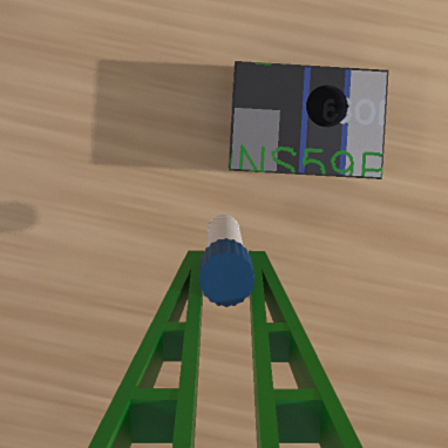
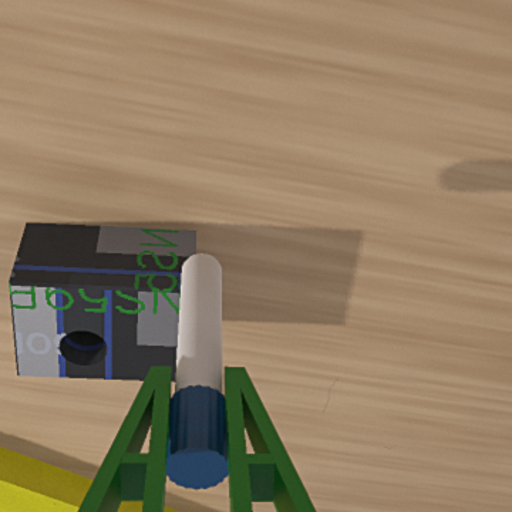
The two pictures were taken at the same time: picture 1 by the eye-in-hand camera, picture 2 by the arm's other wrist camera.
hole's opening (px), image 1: (327, 106)
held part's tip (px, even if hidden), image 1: (223, 229)
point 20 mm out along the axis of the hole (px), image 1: (338, 105)
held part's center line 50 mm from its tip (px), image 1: (226, 277)
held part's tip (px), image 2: (201, 267)
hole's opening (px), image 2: (83, 348)
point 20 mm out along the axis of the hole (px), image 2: (72, 412)
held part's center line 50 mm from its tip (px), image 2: (197, 461)
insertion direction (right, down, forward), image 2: [-0.01, -0.56, 0.83]
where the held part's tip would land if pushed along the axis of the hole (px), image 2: (201, 241)
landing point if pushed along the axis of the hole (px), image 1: (223, 223)
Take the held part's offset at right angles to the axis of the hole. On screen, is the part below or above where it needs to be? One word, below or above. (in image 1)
below
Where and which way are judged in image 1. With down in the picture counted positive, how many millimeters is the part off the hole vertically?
32.6 mm
